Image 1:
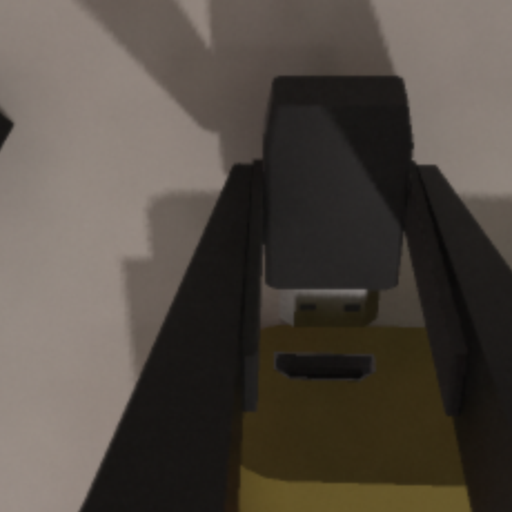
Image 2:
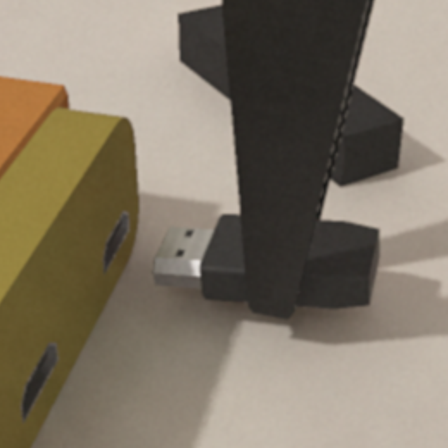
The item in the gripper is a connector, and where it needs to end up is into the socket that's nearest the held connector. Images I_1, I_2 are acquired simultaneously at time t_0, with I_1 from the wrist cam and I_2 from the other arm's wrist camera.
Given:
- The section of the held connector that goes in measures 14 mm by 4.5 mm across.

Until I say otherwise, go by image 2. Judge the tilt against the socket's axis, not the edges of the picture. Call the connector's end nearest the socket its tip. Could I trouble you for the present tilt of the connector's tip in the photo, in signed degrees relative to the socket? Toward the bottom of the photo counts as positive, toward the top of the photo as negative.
+4°
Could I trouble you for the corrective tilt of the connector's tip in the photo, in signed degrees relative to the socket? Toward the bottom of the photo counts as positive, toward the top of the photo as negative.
-4°
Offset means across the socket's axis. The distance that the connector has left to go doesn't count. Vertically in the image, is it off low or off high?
Low
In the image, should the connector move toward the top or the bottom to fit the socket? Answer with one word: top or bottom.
top
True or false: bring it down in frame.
False
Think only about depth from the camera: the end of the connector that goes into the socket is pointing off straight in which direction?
Away from the camera
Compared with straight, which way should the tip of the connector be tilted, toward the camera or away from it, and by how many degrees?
Toward the camera, 3°
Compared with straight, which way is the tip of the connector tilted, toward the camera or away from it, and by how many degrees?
Away from the camera, 3°
